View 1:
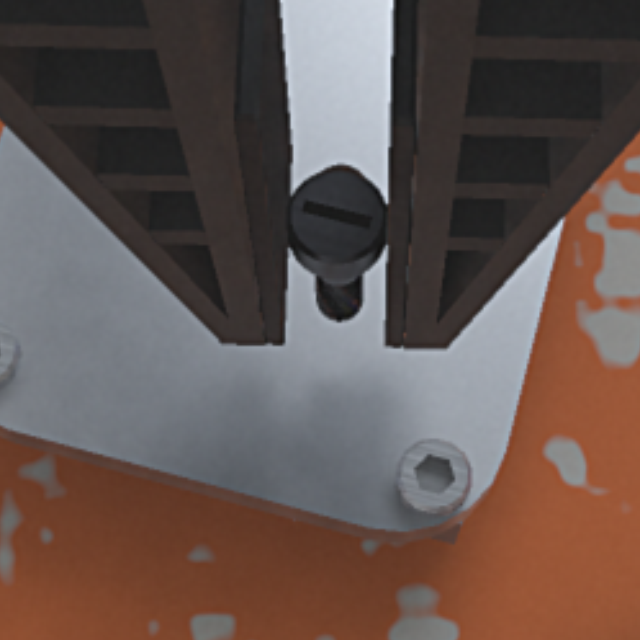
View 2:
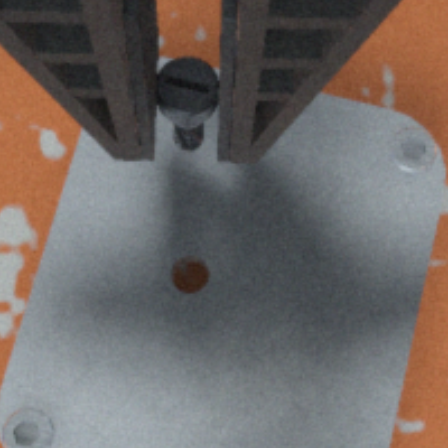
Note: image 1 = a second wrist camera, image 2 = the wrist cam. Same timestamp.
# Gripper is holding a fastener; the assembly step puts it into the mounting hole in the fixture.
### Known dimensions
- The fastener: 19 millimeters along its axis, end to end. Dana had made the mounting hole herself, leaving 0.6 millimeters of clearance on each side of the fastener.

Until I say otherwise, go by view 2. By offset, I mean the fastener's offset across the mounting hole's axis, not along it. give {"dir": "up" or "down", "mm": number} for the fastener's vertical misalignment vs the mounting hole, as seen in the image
{"dir": "up", "mm": 15.6}
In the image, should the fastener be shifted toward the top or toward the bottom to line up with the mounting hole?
Toward the bottom
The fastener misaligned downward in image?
No
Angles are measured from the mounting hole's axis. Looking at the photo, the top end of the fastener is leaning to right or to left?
right
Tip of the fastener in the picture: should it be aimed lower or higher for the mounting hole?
higher
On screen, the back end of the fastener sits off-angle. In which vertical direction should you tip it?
Down
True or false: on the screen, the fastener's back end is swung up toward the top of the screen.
True
